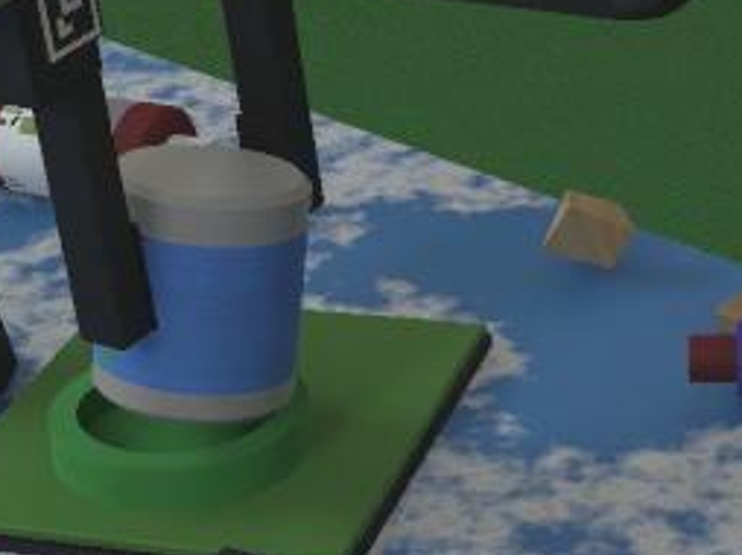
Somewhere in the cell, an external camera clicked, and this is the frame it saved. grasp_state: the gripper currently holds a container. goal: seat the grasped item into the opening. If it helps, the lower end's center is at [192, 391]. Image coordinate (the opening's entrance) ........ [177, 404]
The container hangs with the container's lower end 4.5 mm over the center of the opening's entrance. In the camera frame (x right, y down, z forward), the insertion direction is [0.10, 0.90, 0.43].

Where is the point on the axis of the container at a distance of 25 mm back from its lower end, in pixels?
[200, 282]

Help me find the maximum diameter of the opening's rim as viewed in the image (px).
204

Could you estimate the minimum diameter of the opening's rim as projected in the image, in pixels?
93

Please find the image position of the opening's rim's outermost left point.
[76, 414]

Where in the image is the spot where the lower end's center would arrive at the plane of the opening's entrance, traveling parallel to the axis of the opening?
[194, 409]

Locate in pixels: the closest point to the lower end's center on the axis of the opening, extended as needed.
[175, 386]

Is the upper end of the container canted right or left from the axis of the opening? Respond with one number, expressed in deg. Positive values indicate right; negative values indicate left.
9

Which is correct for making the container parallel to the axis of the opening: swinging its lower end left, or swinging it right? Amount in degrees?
9 deg right

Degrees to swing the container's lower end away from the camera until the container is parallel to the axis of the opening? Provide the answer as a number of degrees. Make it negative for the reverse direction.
6

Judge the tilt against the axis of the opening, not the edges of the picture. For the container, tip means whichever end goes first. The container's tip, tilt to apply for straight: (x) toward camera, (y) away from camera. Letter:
y

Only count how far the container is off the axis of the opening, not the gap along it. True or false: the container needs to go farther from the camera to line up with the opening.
True

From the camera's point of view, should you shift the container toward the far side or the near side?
The far side
